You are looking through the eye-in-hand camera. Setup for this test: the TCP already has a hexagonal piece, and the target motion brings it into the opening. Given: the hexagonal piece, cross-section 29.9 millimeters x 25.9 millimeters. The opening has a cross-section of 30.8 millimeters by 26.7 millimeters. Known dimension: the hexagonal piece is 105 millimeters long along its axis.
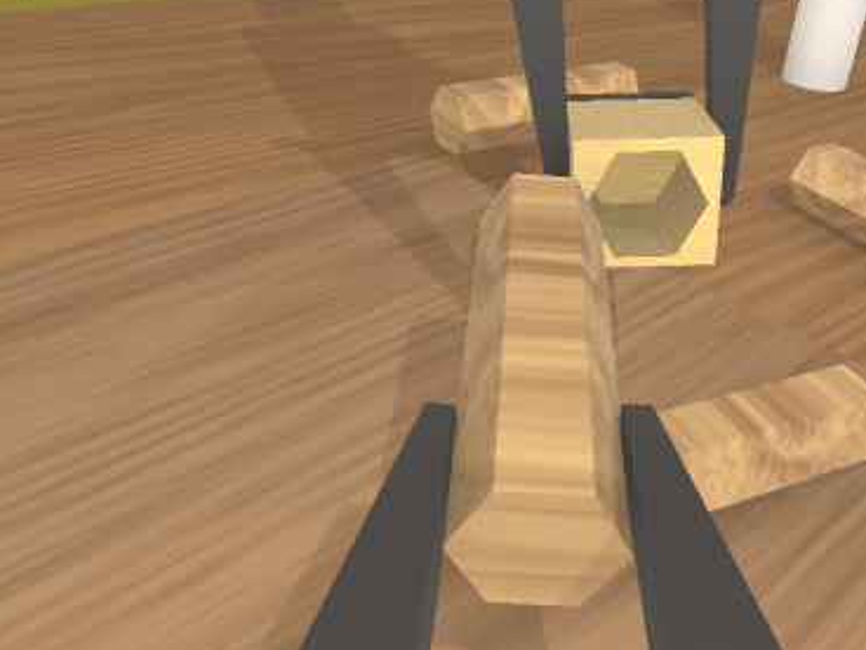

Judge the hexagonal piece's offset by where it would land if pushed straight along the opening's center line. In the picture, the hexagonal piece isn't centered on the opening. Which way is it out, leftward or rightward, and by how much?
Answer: Leftward, 26.2 mm
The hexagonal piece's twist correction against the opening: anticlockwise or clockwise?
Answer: The twist correction is anticlockwise.
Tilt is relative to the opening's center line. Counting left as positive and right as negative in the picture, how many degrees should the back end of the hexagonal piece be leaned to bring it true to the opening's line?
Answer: -3°
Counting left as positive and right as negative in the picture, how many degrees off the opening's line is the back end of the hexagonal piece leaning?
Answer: 3°
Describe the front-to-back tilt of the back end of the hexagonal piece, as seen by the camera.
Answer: Leaning away from the camera
